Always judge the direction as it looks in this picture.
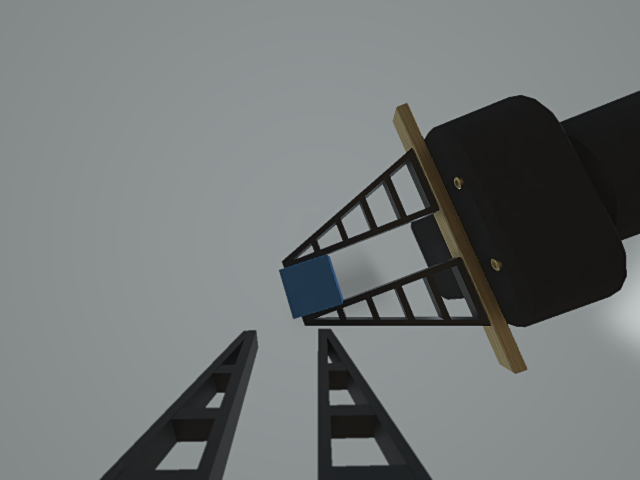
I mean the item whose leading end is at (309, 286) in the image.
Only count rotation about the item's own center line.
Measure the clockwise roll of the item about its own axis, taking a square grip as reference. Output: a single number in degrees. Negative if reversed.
3
